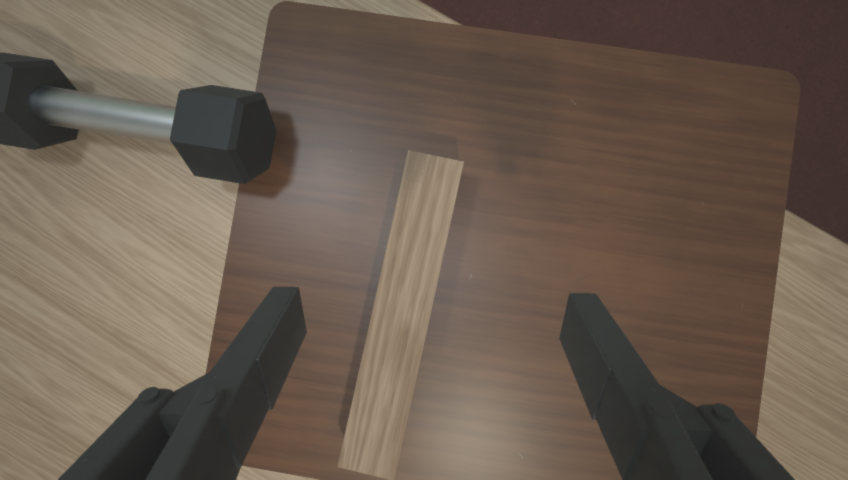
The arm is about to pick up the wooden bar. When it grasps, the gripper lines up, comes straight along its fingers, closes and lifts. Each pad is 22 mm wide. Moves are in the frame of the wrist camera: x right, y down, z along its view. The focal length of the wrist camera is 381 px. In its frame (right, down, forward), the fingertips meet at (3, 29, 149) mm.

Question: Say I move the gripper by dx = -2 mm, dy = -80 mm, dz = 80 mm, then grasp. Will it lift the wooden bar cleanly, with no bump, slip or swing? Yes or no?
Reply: No
